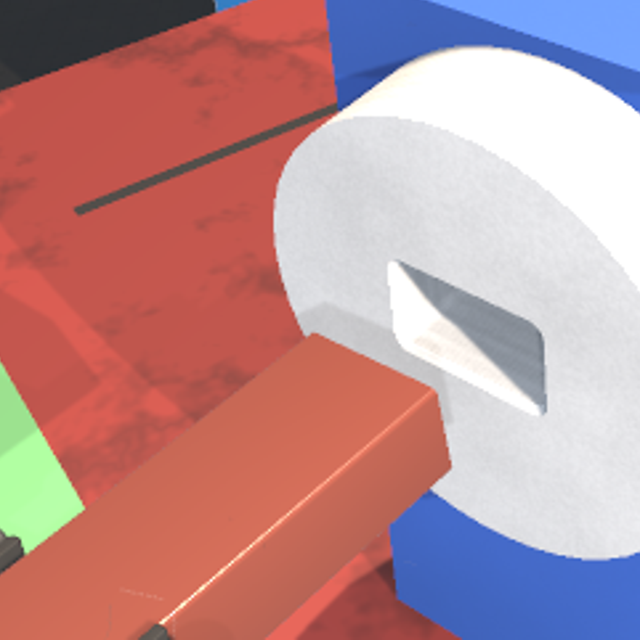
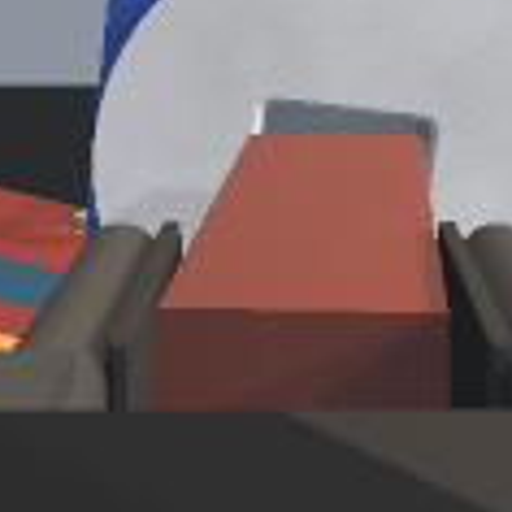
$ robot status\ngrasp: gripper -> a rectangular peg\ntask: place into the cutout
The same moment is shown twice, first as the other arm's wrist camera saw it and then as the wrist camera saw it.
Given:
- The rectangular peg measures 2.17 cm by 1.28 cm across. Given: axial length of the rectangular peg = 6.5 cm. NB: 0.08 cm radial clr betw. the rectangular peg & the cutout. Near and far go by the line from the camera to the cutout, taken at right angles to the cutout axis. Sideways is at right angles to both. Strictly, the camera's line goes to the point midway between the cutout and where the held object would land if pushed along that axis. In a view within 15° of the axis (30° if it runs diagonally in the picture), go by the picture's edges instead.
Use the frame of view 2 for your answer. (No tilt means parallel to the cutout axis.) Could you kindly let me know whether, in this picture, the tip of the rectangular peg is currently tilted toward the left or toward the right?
The tip is tilted toward the right.

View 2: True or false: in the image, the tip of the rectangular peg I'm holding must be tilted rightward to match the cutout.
False

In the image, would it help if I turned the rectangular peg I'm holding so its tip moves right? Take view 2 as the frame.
No

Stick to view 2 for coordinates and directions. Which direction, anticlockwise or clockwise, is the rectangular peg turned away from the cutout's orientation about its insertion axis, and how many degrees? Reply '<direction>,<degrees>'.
anticlockwise,6.9

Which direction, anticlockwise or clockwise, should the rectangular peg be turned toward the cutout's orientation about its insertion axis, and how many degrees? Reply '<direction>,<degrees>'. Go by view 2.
clockwise,6.9

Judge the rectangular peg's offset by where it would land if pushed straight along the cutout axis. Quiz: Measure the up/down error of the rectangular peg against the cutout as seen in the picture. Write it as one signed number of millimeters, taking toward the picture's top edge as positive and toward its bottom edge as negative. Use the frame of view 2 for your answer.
+1.1 mm

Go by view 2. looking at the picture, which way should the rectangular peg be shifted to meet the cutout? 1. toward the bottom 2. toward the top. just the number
1

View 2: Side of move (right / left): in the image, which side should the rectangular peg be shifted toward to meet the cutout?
Right
